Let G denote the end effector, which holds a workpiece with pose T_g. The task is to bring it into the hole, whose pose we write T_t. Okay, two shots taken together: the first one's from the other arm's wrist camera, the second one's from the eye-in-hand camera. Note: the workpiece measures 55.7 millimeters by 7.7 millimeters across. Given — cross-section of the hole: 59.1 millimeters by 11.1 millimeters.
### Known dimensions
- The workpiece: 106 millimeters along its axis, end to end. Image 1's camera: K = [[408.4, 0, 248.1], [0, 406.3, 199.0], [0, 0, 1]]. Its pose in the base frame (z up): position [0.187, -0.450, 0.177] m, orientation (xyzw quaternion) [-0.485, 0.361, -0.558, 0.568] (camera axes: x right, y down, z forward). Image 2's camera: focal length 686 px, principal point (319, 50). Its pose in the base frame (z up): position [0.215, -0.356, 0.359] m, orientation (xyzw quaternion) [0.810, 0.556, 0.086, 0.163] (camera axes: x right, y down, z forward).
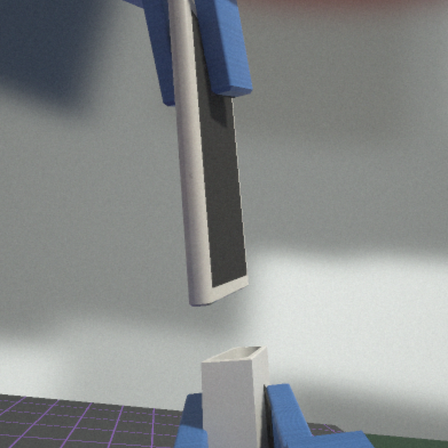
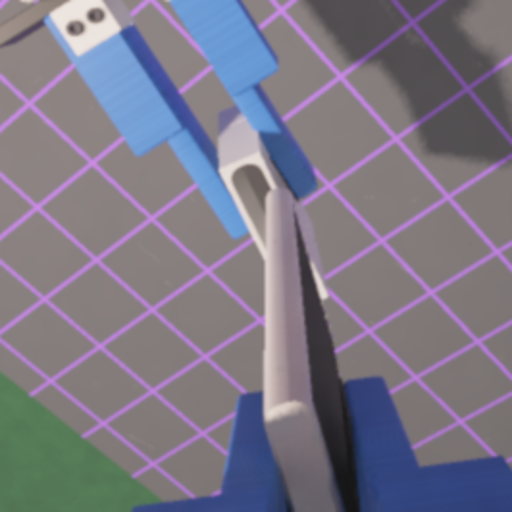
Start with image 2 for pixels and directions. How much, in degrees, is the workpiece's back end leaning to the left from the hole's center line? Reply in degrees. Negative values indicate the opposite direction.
2
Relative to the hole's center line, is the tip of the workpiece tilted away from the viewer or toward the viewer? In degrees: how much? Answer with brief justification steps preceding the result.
Tip at (300, 269)
50 mm back along its center line: (309, 360)
If it were straight, that would be at (323, 389)
The difference has a component of 29.3 px toward the viewer
At about 3.31 px/mm, that's 29.3 / 3.31 = 8.9 mm
Its back end leans asin(8.9 / 50) = 10° that way, so its tip points away from the viewer
Answer: away, 10°
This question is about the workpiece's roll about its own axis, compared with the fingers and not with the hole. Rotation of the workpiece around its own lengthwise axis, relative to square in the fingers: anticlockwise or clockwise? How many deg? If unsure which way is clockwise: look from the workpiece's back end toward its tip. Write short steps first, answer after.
Across its tip, its midline runs from (291, 272) to (310, 266)
Square in the fingers, that would run from (290, 270) to (310, 268)
So it's rolled about 10° anticlockwise
Answer: anticlockwise, 10°
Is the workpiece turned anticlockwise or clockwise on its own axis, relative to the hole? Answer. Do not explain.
clockwise
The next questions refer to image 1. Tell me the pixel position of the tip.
(223, 294)
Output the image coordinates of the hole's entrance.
(240, 351)
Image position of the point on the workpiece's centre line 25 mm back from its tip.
(218, 229)
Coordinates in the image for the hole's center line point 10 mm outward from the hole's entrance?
(239, 322)
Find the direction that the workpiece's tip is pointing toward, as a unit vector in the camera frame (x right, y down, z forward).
[0.09, 0.99, -0.11]
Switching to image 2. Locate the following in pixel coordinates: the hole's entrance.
(276, 236)
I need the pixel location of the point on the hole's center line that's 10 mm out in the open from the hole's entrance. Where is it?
(279, 252)
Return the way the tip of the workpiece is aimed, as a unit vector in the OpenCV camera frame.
[-0.07, -0.12, 0.99]
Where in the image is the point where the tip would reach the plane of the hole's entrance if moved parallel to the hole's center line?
(293, 234)
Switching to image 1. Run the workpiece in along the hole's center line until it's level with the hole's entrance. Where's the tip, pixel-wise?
(226, 352)
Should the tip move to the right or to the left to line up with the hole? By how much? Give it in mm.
right, 5.2 mm
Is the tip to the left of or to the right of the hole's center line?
left
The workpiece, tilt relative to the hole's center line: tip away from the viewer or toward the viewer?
away
